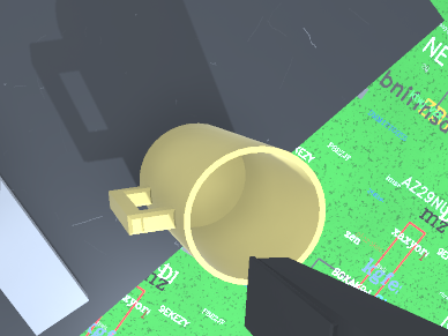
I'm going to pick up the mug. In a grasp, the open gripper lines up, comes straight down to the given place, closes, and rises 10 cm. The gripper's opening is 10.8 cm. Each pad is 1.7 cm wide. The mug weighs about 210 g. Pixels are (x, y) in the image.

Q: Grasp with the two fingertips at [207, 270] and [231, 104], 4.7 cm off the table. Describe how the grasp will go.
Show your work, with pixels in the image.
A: Way in: clear.
The fingers overlap it by 3.4 cm from their tips.
Width at the pads: 8.0 cm
Once gripped, the pads press on it head-on.
Weight: about 210 g
Center of mass: [206, 192], 0.5 cm horizontally from the middle of where it's gripped
The pads can hold that.
Answer: It's held firmly, and lifts cleanly.
